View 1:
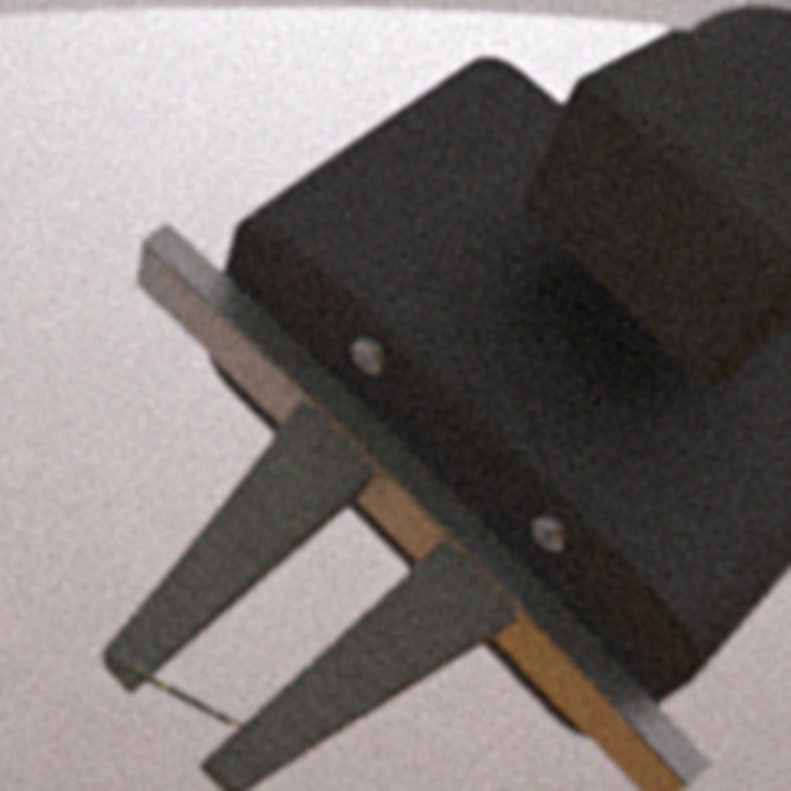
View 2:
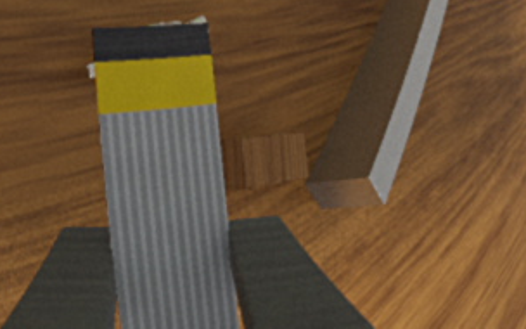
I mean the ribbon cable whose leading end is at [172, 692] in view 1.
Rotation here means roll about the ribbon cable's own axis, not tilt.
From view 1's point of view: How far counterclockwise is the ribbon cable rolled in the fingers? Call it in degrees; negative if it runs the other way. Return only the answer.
18
